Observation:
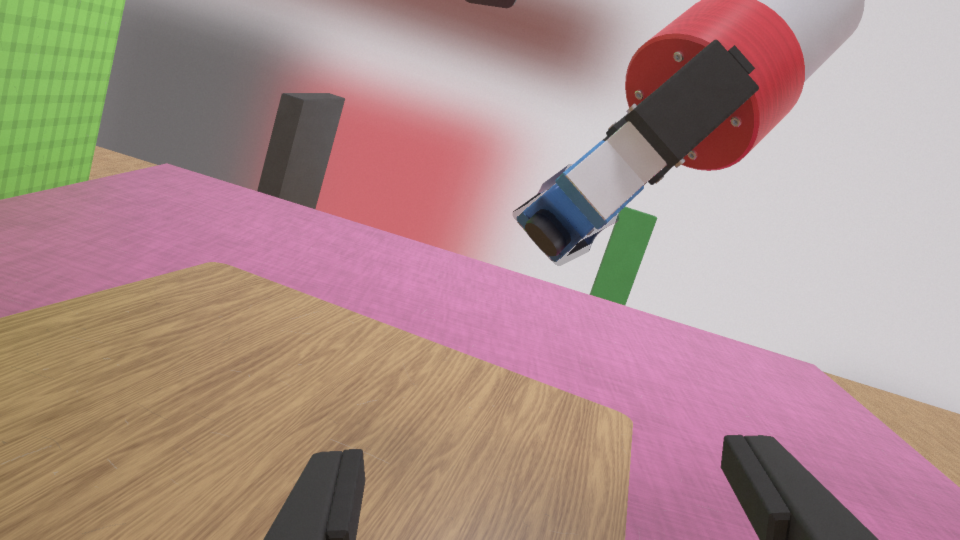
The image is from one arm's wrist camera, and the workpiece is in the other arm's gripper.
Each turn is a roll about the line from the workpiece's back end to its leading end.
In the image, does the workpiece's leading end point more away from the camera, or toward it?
Toward
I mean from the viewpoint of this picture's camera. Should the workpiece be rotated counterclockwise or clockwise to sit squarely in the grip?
Counterclockwise
